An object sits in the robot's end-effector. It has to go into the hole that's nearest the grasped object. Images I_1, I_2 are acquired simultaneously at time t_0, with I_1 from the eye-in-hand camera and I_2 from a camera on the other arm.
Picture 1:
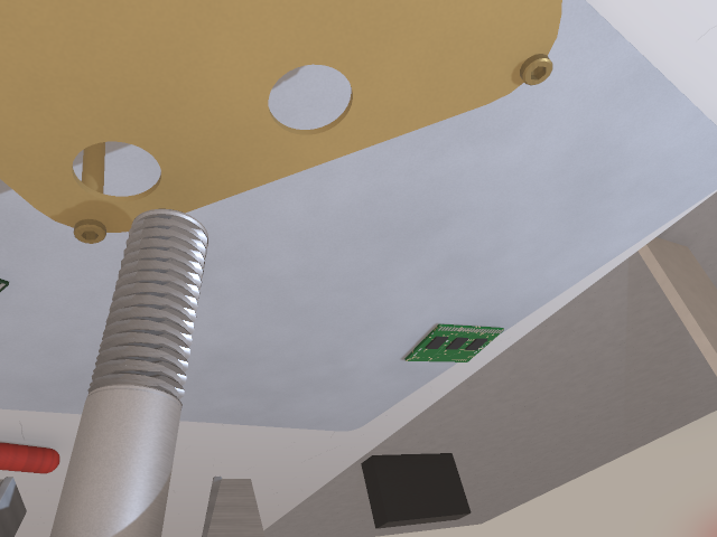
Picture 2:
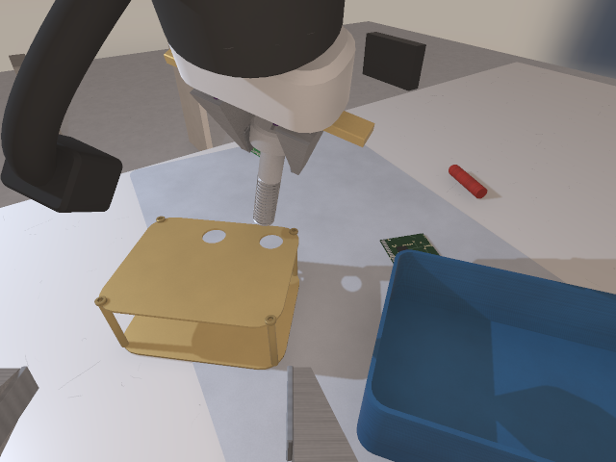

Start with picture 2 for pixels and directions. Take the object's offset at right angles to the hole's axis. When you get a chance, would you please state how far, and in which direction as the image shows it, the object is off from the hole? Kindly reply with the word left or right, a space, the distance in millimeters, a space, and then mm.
left 4.2 mm
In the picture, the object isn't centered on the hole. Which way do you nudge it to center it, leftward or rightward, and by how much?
Rightward, 4.2 mm
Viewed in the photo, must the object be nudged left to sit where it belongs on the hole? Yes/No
No
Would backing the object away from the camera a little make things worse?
Yes
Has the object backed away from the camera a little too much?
Yes
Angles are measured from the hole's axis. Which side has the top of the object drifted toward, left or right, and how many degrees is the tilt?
Right, 10°
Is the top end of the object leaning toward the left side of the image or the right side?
Right side
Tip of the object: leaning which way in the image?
Left
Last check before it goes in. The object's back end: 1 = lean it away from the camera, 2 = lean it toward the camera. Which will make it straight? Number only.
1
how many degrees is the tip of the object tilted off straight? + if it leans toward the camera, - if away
-6°
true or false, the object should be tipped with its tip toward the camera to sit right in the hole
true
